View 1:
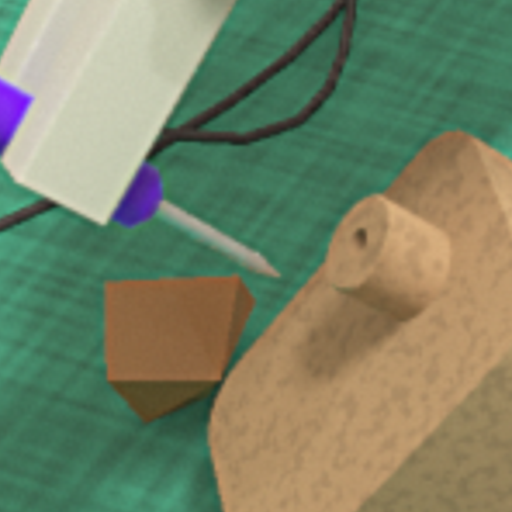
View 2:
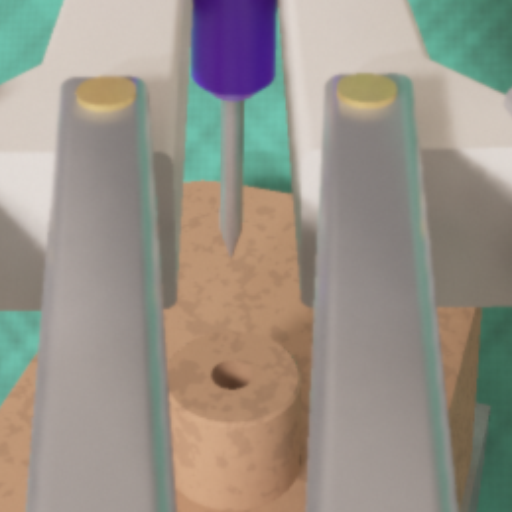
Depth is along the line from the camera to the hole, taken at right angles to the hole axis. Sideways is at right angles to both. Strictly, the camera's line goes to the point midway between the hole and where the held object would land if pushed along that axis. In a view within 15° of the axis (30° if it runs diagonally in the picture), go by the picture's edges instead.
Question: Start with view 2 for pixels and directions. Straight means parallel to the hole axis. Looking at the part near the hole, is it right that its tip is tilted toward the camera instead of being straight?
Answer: No
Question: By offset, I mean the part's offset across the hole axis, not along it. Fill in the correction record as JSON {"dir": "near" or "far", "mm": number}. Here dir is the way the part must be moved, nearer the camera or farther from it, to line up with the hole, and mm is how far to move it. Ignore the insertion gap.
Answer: {"dir": "near", "mm": 10.5}
